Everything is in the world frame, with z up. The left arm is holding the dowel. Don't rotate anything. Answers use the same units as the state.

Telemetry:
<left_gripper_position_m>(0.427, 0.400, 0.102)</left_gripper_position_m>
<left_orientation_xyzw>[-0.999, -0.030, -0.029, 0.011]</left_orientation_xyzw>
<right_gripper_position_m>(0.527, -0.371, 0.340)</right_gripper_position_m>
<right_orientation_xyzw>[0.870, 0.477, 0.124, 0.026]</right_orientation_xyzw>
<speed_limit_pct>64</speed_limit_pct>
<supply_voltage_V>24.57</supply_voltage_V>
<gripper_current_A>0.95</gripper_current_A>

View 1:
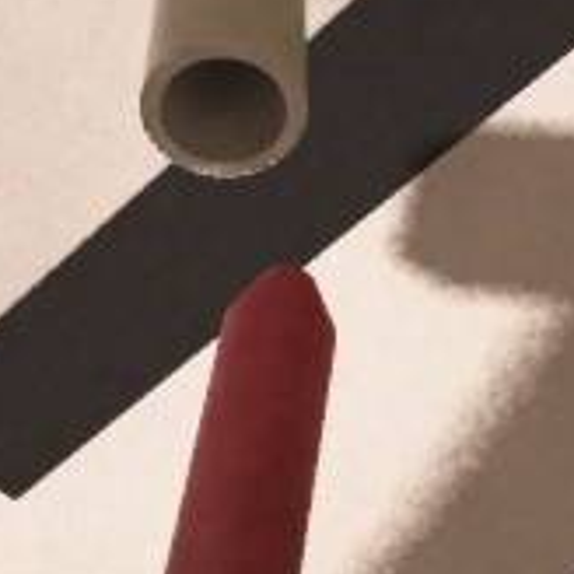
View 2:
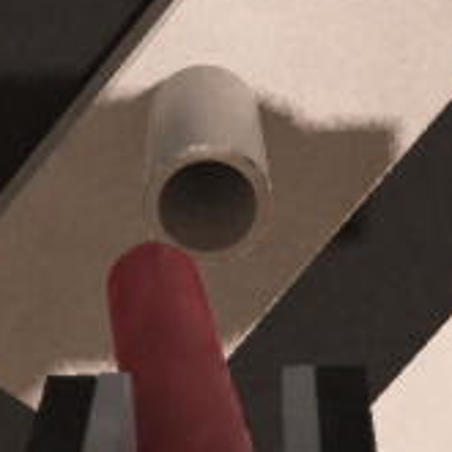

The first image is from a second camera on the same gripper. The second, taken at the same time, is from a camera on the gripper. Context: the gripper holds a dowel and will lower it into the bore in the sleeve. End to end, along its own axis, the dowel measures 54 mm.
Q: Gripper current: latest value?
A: 0.95 A
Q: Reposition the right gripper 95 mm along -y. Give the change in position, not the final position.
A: (0.000, -0.095, 0.000)
